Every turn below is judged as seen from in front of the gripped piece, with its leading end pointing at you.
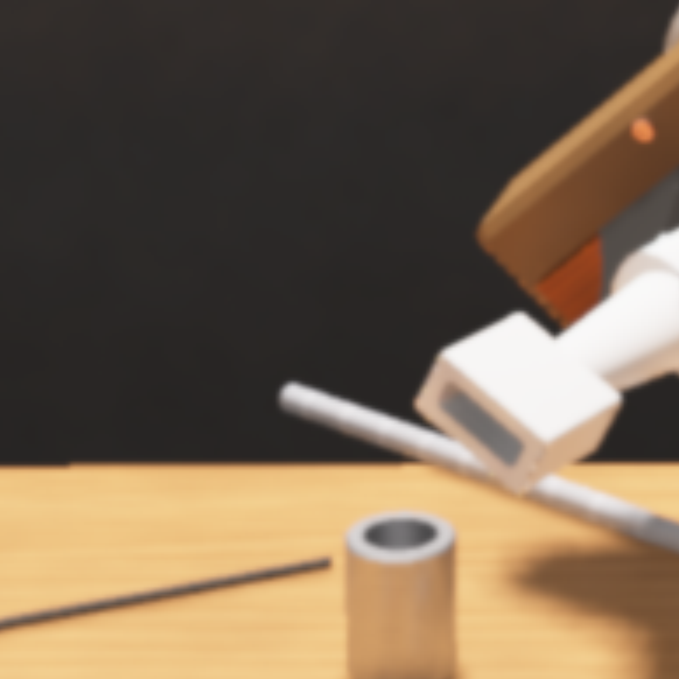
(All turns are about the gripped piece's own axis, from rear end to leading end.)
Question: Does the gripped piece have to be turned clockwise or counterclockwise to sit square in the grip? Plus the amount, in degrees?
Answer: 20° clockwise
